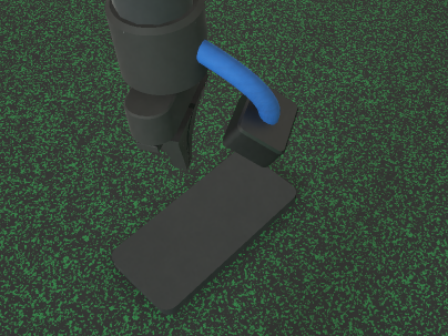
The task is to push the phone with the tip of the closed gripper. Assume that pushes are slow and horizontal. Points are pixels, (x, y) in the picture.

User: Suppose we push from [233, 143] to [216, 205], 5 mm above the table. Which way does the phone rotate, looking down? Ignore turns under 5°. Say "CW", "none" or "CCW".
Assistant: CW
